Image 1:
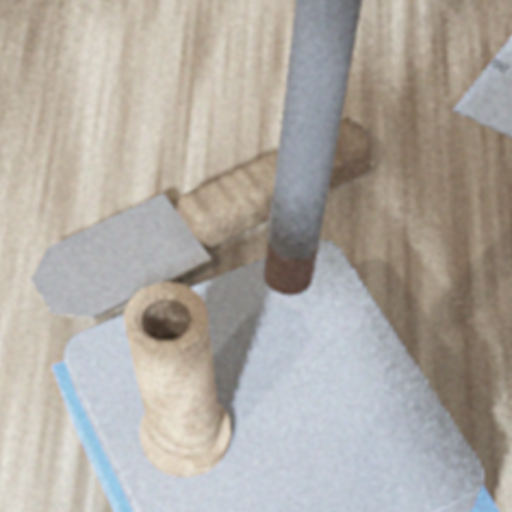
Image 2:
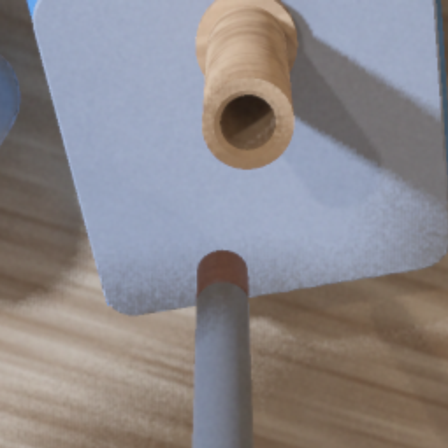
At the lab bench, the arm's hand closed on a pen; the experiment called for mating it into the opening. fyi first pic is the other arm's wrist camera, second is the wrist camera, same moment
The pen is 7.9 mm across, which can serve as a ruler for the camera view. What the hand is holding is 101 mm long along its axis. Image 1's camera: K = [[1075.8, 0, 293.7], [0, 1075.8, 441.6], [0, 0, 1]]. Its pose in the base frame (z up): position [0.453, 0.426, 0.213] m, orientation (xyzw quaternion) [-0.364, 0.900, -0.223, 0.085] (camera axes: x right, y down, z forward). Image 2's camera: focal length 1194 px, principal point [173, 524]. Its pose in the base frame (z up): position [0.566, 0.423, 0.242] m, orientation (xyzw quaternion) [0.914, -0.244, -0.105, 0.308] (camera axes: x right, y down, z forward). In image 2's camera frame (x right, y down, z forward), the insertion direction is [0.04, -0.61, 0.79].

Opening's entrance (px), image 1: [165, 316]
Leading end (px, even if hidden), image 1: [287, 279]
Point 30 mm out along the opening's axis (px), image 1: [145, 195]
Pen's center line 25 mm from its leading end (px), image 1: [304, 167]
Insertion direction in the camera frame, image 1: [-0.01, 0.46, 0.89]
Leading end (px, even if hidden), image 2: [222, 268]
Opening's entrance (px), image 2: [247, 124]
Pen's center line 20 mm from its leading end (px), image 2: [222, 343]
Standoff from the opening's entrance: 7 mm
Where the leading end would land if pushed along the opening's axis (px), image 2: [222, 248]
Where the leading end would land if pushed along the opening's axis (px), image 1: [287, 306]
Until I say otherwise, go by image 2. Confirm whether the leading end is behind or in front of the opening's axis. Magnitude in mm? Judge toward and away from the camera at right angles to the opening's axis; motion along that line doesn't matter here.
Behind, 20 mm
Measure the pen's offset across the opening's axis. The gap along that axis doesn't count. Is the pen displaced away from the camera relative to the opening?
Yes
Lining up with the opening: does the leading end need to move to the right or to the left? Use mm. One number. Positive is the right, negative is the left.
4
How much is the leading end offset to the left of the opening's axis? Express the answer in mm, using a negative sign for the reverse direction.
4
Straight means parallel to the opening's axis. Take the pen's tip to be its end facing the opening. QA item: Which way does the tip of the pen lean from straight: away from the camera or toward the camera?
The tip leans 6° toward the camera.
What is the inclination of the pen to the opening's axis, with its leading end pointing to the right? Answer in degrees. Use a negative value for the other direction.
-1
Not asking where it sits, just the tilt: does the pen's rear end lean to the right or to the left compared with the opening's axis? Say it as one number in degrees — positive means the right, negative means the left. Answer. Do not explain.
1
